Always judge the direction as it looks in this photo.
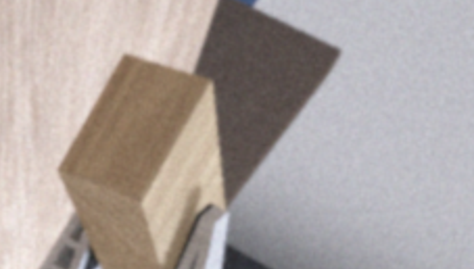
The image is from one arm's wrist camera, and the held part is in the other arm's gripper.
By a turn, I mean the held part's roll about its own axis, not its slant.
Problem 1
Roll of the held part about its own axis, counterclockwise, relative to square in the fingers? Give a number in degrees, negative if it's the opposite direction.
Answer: 7
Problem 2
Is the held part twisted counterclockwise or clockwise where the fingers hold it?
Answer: counterclockwise
